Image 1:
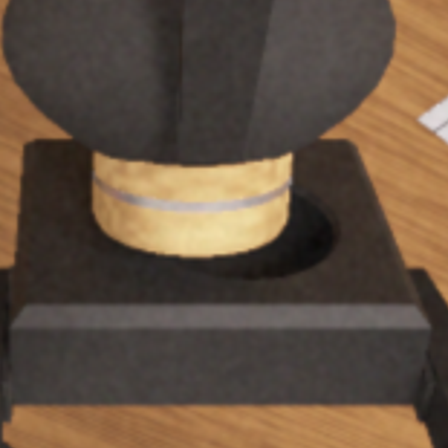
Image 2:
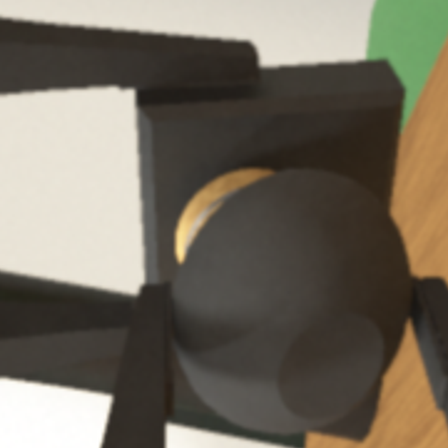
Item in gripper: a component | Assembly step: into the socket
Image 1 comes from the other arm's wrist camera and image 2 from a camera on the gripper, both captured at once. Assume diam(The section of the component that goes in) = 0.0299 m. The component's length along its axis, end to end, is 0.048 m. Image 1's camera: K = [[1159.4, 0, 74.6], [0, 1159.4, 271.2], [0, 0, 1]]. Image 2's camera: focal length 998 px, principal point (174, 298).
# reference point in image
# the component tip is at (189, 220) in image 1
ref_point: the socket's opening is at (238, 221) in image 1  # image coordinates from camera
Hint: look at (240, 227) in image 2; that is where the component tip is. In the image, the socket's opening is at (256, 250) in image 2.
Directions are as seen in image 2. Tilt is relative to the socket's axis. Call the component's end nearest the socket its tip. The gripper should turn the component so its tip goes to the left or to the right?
So the tip goes to the right.
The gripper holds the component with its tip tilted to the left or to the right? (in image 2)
The tip is tilted to the left.
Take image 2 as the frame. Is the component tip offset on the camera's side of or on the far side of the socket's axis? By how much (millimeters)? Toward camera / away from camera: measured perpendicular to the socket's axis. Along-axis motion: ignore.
9.1 mm to the camera's side
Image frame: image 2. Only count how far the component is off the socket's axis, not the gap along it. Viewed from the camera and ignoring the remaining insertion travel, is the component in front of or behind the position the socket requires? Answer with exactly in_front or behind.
in_front
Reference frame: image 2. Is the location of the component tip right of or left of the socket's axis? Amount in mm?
2.2 mm left
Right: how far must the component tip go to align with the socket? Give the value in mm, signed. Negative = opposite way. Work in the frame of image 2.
+2.2
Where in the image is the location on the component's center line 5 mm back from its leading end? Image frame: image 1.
(190, 190)
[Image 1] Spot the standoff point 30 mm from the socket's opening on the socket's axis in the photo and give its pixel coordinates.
(255, 48)
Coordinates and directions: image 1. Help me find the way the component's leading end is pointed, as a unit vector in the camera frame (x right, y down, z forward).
[0.01, 0.92, 0.40]
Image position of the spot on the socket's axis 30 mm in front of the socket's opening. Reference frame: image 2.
(280, 336)
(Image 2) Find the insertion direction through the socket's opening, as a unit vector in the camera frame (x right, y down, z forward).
[-0.09, -0.61, 0.79]
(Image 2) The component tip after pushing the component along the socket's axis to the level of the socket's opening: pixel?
(238, 220)
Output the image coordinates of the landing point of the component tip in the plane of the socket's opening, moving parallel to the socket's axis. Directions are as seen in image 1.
(188, 236)
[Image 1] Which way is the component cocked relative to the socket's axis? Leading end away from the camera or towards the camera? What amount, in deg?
11° towards
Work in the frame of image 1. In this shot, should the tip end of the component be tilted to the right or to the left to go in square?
It should be tilted to the left.
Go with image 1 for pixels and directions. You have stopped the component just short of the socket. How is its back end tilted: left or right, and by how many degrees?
Left, 2°
